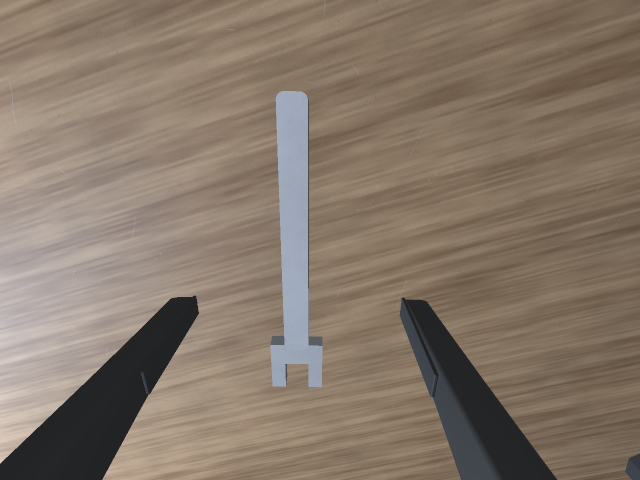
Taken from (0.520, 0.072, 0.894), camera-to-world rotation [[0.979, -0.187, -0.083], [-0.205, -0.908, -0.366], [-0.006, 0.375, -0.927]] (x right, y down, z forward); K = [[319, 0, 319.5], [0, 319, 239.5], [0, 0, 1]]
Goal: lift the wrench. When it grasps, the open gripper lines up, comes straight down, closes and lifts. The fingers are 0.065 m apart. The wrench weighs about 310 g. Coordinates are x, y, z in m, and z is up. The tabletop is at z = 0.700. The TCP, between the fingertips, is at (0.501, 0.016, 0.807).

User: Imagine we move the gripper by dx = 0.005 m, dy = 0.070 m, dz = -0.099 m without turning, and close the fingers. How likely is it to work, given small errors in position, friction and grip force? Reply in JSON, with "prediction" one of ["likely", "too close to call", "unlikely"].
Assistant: {"prediction": "unlikely"}
